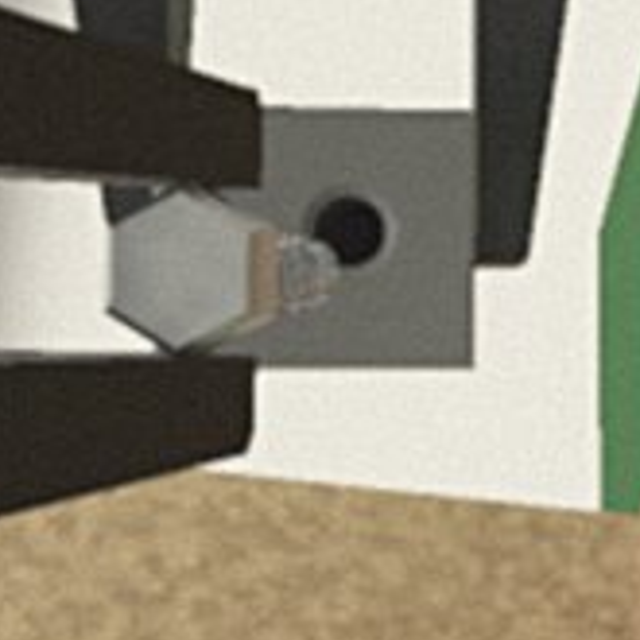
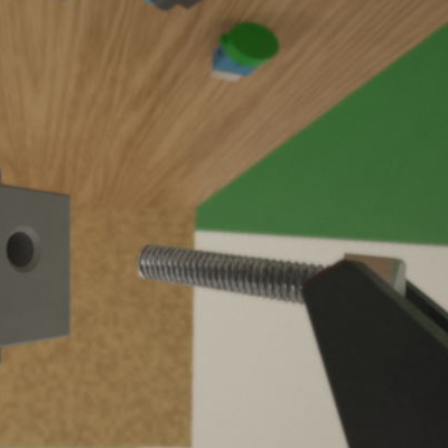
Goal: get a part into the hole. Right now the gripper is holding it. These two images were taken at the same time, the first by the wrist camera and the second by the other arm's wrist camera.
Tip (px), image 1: (303, 273)
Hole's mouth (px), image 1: (349, 231)
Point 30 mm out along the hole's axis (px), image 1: (331, 221)
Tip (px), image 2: (146, 261)
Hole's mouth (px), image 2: (24, 249)
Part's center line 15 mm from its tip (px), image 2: (227, 272)
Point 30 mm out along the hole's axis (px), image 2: (149, 245)
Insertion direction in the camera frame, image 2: [-0.77, 0.01, 0.64]
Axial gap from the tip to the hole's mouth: 26.4 mm
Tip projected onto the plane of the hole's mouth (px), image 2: (39, 261)
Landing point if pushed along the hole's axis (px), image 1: (323, 273)

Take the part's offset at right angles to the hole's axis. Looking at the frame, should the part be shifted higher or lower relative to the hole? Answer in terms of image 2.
Higher

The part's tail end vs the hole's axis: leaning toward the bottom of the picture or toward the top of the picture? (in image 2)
Down

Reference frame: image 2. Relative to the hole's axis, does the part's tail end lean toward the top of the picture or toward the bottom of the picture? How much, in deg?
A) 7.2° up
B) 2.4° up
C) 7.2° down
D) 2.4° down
C

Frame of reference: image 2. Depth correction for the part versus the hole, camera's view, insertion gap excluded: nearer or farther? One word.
nearer

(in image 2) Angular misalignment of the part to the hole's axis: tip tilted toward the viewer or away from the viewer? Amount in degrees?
0.3° away

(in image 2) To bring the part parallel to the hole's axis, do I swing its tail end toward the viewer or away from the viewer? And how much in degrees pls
0.3° away
